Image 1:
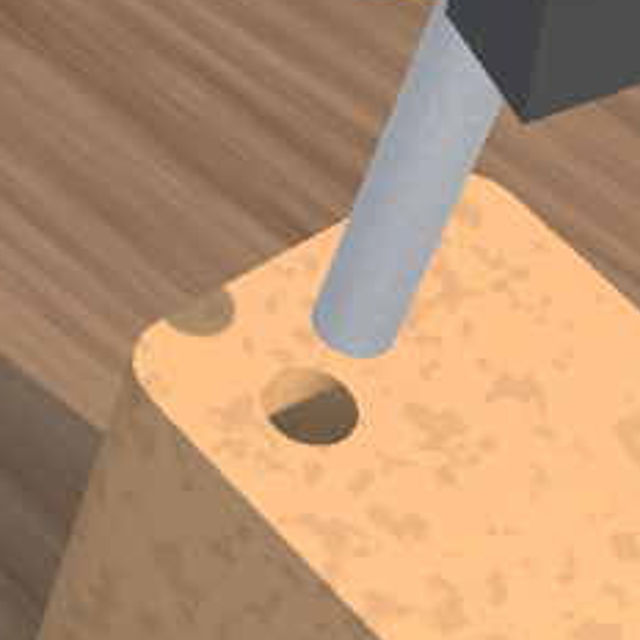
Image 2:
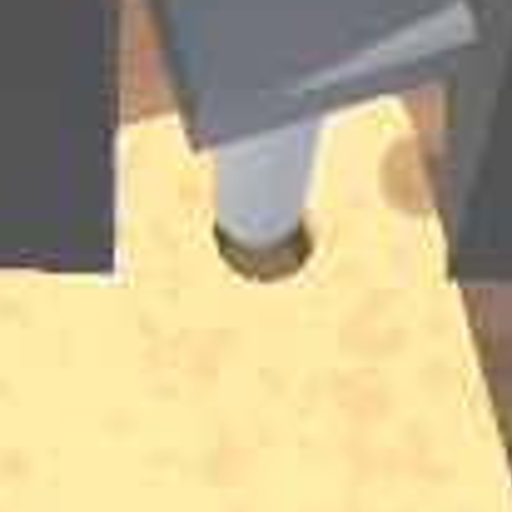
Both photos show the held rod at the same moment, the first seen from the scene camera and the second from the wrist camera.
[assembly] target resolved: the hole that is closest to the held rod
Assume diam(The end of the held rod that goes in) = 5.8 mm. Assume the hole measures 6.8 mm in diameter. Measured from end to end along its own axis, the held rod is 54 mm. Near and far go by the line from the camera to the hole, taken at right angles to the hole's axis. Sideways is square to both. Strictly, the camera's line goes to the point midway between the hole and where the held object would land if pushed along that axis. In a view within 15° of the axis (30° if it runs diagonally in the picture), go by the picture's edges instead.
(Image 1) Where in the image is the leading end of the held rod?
[353, 323]
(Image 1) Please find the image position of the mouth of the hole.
[309, 406]
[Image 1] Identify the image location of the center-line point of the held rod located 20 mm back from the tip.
[440, 120]
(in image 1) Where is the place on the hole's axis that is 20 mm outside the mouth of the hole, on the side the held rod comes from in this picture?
[389, 218]
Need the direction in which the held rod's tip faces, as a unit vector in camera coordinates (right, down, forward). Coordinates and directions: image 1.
[-0.09, 0.64, 0.77]
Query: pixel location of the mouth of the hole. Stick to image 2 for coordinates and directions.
[265, 231]
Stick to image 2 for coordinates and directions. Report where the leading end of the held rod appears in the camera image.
[257, 199]
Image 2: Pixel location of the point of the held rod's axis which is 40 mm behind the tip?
[282, 21]
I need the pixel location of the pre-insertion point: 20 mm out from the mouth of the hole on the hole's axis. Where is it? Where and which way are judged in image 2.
[276, 165]
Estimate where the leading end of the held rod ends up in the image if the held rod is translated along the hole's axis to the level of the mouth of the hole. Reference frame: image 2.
[253, 230]
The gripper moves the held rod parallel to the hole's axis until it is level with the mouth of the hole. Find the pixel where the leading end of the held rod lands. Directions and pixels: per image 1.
[314, 415]
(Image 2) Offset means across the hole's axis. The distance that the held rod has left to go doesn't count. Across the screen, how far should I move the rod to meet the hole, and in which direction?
1 mm to the right
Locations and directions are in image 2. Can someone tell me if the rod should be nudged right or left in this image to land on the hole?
It should be nudged right.
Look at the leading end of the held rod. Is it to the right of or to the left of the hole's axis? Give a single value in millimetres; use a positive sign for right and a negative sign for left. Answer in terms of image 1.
1
